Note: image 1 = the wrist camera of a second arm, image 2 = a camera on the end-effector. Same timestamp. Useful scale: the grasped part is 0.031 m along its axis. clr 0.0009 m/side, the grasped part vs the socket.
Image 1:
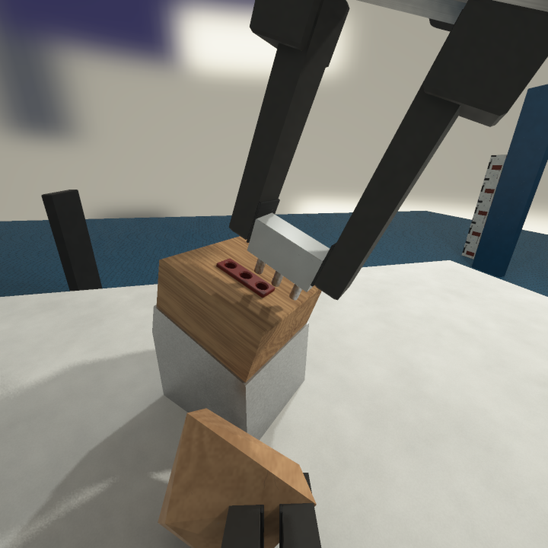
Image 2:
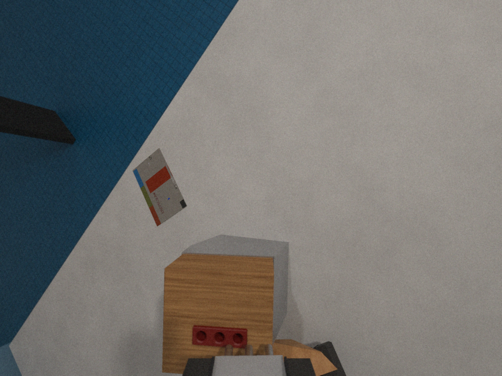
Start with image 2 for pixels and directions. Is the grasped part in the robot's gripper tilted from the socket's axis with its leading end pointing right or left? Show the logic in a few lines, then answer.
Leading end at (248, 347)
10 mm back along its center line: (249, 361)
If it were straight, that would be at (247, 360)
The difference has a component of 1.8 px right
At about 1.78 px/mm, that's 1.8 / 1.78 = 1.0 mm
Its tail end leans asin(1.0 / 10) = 6° that way, so its leading end points left
So: left
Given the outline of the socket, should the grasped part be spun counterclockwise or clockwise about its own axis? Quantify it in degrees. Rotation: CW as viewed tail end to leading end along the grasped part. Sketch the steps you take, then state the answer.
Across its leading end, its midline runs from (225, 348) to (272, 347)
Matched to the socket, that would run from (225, 347) to (272, 347)
So it's rolled about 1° counterclockwise
So: clockwise, 1°
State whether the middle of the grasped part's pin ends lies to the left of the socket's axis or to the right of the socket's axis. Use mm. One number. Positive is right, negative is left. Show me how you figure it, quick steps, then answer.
Leading end at (248, 347), socket at (219, 338)
Gap along the axis ≈ 6.4 mm
Pushed straight in, it lands at (249, 340)
Its miss has a component of 30.3 px right
Scale that way ≈ 1.56 px/mm
Offset = 30.3 / 1.56 = 19.4 mm
So: 19.4
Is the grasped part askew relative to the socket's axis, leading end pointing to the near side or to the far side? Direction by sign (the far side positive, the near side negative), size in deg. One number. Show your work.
Leading end at (248, 347)
10 mm back along its center line: (249, 361)
If it were straight, that would be at (247, 360)
The difference has a component of 1.4 px to the far side
At about 1.74 px/mm, that's 1.4 / 1.74 = 0.8 mm
Its tail end leans asin(0.8 / 10) = 5° that way, so its leading end points to the near side
So: -5
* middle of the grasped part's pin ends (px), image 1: (275, 283)
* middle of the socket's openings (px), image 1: (245, 274)
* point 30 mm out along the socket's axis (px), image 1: (258, 227)
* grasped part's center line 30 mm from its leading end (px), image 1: (294, 237)
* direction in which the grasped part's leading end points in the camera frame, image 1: [-0.28, 0.74, 0.62]
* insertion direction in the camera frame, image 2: [0.07, 0.00, 1.00]
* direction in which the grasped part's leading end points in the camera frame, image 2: [-0.01, -0.10, 0.99]
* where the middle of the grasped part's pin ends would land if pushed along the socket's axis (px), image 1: (272, 293)
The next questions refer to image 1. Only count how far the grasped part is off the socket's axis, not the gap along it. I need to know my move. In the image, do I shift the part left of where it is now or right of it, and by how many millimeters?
Left of it, 17.1 mm
